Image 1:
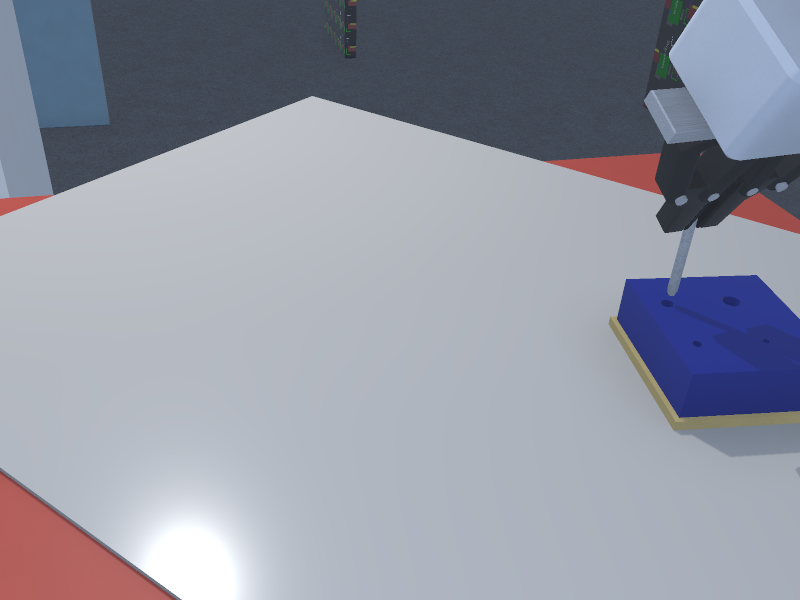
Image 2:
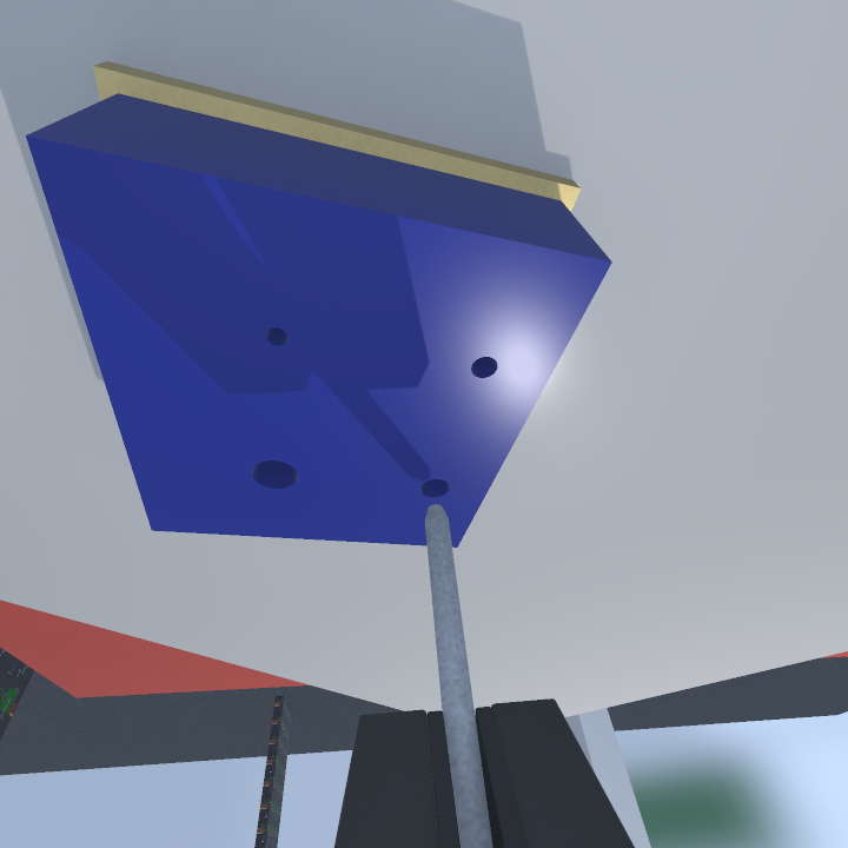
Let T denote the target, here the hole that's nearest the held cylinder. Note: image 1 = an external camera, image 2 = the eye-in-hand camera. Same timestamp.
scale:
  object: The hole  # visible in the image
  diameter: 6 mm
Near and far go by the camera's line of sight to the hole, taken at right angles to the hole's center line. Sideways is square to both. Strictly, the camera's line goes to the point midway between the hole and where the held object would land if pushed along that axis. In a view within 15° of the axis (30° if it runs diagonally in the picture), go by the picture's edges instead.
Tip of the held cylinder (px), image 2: (435, 508)
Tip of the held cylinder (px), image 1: (671, 294)
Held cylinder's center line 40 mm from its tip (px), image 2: (463, 760)
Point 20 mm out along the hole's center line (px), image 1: (677, 265)

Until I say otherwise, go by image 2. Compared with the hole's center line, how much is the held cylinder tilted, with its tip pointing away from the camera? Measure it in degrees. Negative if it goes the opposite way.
0

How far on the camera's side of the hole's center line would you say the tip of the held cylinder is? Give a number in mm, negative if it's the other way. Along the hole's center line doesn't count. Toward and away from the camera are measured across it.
0.4
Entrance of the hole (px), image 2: (435, 488)
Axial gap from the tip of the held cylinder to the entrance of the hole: 5.1 mm
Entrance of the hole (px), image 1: (667, 303)
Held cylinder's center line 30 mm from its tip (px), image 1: (687, 236)
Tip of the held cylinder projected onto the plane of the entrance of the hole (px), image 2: (432, 487)
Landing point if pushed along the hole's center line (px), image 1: (668, 303)

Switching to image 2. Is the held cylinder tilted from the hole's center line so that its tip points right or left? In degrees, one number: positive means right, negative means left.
0

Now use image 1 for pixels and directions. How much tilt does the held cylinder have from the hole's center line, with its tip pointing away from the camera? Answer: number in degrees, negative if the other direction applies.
0
